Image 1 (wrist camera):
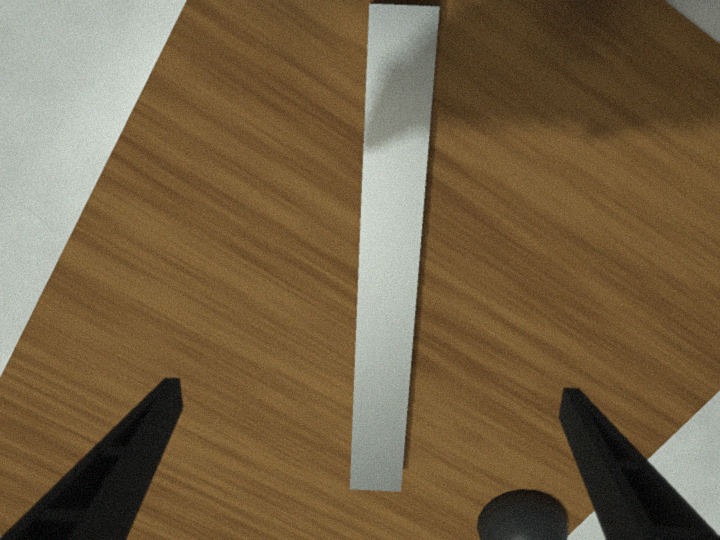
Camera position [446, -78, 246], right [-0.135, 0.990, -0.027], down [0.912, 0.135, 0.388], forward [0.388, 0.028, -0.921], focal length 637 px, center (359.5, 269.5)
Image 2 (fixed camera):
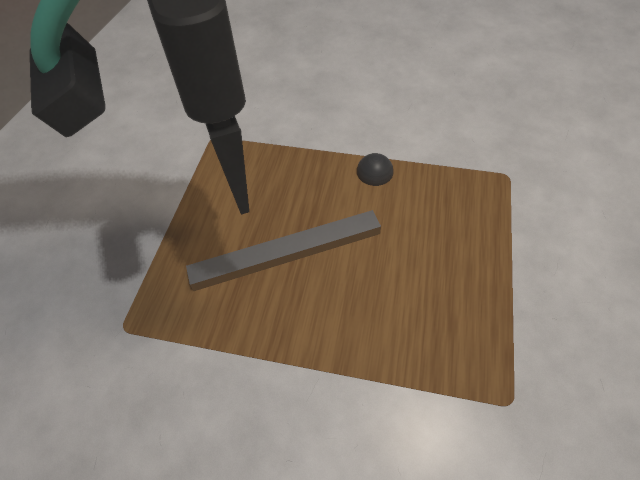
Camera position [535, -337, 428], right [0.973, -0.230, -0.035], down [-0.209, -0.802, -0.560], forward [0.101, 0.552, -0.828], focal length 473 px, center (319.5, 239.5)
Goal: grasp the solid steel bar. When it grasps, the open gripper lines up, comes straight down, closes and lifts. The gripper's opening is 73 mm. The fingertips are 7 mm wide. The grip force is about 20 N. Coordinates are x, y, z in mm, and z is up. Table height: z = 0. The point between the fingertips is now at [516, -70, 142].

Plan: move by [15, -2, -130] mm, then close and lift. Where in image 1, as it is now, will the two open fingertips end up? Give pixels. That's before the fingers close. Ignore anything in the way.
[269, 235] and [457, 239]

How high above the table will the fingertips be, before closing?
13 mm

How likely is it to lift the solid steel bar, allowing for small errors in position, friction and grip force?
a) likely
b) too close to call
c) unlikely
b

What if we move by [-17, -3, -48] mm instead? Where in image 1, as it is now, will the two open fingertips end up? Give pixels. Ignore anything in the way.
[225, 228] and [516, 234]
